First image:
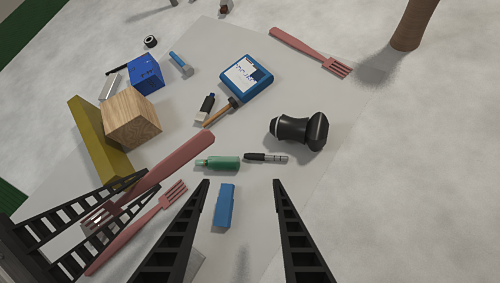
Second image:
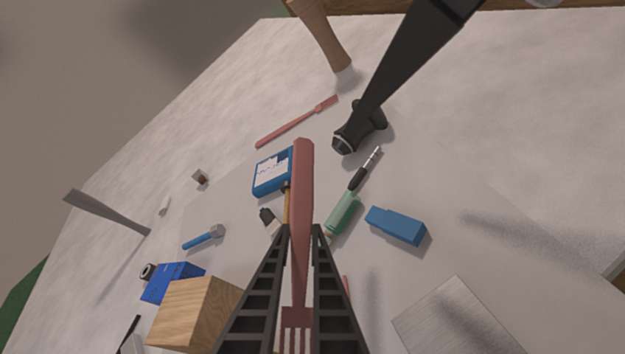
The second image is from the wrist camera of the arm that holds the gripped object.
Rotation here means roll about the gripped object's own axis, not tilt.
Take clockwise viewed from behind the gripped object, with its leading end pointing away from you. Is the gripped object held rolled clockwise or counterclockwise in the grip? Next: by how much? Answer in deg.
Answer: Clockwise, 17.2°
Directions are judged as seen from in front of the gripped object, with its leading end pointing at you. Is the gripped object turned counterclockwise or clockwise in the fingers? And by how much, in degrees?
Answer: Counterclockwise, 17.2°
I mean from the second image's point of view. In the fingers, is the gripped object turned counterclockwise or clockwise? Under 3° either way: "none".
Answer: Clockwise
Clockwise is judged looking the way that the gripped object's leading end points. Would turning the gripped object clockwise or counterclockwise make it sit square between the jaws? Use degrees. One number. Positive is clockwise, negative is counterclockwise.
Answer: -17.2
